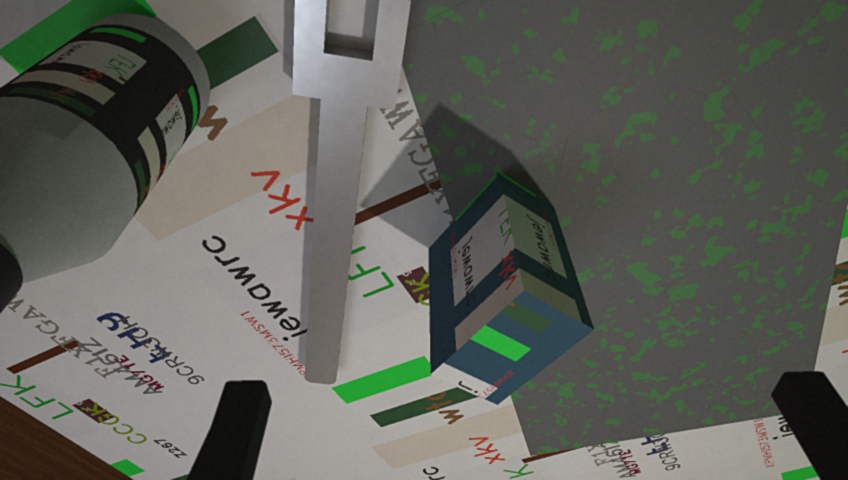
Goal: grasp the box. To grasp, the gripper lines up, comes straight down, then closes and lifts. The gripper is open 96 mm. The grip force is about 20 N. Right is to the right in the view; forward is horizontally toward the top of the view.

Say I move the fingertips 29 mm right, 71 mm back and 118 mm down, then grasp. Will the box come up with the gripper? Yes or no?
No

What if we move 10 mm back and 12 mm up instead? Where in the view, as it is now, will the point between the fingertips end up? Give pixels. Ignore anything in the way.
(524, 471)

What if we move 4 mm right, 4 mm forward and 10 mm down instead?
(538, 333)

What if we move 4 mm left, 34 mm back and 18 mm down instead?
(482, 412)

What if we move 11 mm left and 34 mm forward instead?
(470, 250)

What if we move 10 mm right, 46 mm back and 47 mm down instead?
(515, 355)

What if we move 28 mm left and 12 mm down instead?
(376, 340)
